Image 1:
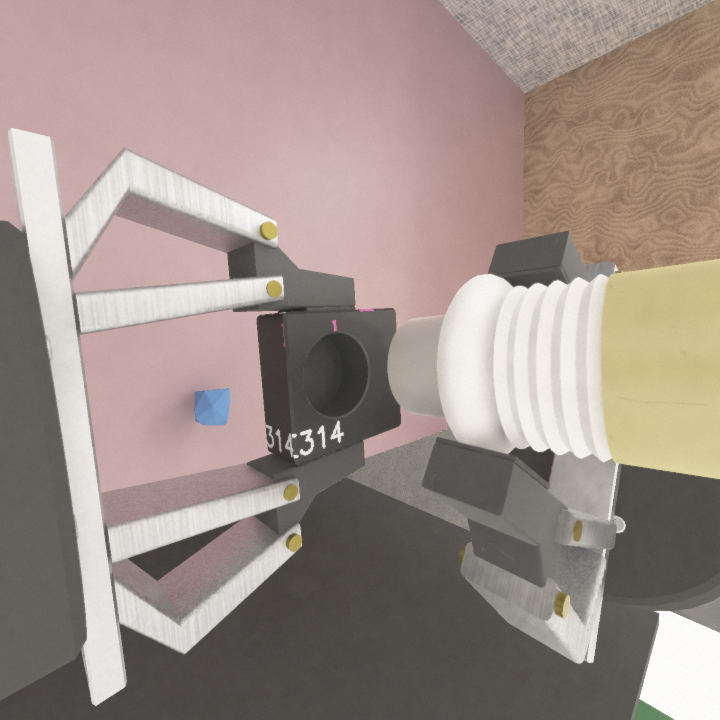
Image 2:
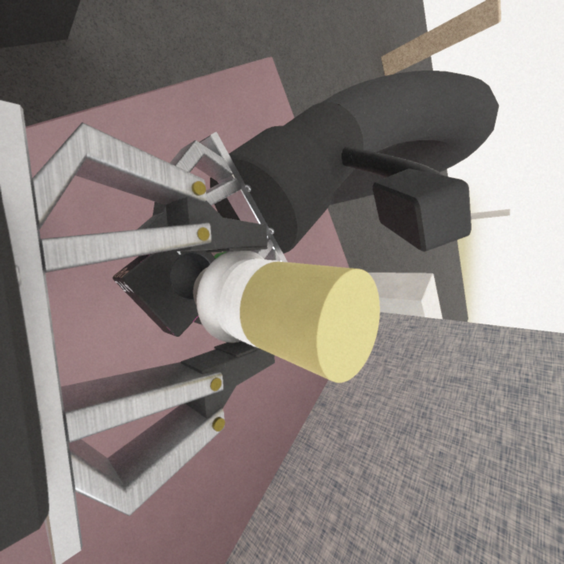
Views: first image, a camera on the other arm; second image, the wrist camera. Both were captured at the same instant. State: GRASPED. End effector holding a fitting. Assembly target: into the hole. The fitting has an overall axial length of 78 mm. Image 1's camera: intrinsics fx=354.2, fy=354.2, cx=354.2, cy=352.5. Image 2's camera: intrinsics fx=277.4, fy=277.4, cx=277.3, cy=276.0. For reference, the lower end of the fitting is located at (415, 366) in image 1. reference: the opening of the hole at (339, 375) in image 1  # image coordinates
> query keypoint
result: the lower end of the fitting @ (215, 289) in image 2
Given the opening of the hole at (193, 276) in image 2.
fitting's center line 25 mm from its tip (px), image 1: (511, 366)
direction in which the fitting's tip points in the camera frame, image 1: [-0.73, 0.02, 0.68]
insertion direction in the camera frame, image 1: [-0.68, -0.03, 0.74]
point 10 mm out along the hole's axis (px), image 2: (202, 276)
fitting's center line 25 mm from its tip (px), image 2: (246, 297)
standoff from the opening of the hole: 25.4 mm
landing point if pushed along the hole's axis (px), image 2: (190, 287)
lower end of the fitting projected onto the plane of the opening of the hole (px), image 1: (351, 361)
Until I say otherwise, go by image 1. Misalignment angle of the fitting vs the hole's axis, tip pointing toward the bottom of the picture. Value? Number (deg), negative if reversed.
3
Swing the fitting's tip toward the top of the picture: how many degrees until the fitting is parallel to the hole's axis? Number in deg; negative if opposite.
3
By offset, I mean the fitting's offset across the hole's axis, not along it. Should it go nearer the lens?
Yes
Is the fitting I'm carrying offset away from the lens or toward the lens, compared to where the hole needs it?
It's offset away from the lens.
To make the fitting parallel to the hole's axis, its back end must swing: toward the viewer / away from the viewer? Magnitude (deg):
toward, 4°
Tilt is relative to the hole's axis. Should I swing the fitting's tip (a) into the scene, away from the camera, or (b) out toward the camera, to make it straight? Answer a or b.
a
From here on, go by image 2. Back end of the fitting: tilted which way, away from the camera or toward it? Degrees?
Toward the camera, 2°
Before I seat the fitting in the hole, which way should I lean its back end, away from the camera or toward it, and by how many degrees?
Away from the camera, by 2 degrees.
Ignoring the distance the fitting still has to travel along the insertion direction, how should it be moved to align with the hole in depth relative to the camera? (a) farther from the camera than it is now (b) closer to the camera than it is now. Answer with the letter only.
a
